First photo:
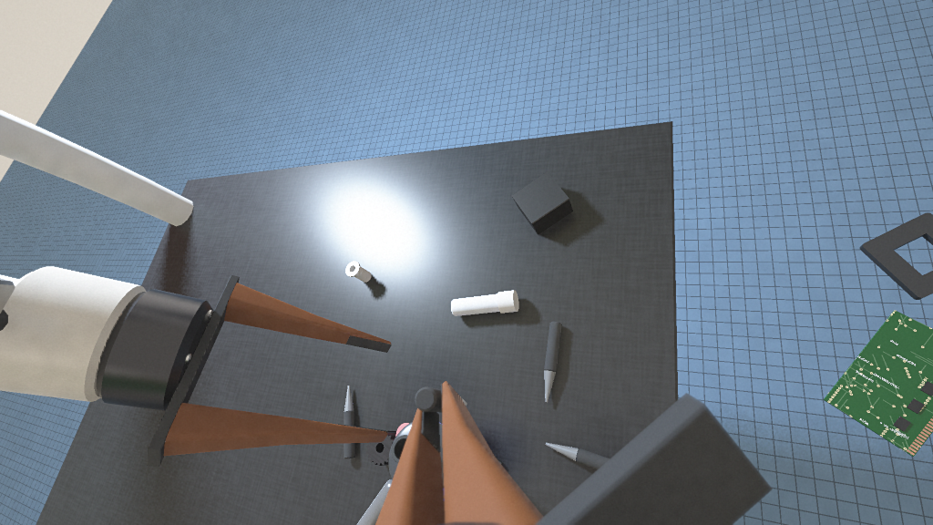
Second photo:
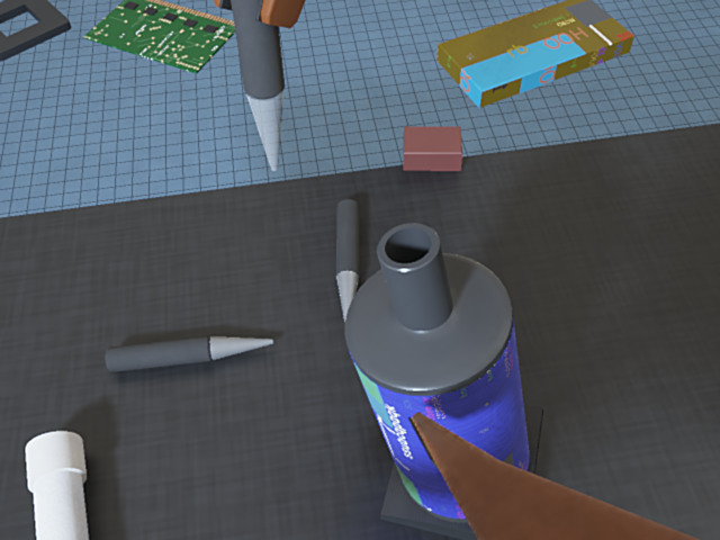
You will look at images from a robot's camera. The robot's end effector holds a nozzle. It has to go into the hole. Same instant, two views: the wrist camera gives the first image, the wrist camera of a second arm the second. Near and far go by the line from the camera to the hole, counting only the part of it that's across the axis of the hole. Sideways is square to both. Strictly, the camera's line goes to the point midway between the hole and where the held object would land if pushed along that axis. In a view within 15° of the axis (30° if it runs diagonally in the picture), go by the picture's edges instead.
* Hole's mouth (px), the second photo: (407, 245)
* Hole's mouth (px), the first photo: (403, 449)
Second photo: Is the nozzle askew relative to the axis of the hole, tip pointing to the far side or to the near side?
Near side
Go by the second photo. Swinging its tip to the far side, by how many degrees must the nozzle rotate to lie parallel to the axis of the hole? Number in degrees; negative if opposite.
+1.6
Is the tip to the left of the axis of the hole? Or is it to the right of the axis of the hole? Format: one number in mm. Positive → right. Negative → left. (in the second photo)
-26.0
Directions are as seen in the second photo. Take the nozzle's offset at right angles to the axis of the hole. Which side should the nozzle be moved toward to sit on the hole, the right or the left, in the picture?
right
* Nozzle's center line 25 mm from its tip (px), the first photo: (452, 402)
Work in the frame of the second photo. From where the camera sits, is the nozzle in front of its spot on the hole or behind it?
behind
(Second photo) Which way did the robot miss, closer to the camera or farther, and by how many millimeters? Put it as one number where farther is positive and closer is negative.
+36.6 mm
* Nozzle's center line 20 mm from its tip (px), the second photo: (266, 106)
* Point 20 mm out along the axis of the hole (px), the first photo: (388, 443)
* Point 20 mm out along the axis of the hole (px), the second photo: (392, 188)
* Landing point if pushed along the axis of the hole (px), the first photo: (468, 406)
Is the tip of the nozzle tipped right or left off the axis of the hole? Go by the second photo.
Left
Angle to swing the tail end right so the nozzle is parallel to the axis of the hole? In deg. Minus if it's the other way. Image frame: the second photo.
-11.8
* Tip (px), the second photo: (274, 168)
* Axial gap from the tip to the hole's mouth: 6.4 mm
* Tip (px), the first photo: (465, 403)
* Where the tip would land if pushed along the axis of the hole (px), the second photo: (281, 185)
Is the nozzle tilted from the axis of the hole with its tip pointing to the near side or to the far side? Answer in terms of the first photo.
Far side
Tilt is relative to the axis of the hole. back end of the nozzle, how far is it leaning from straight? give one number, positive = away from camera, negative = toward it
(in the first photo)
-6.2°
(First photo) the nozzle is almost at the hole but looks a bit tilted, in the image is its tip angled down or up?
its tip is angled up.
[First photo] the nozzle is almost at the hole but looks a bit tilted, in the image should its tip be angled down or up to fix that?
its tip should be angled down.
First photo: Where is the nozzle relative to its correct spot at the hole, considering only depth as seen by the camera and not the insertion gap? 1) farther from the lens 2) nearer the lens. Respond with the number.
2
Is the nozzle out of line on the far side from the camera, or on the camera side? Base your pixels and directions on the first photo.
On the camera side, 23.2 mm.
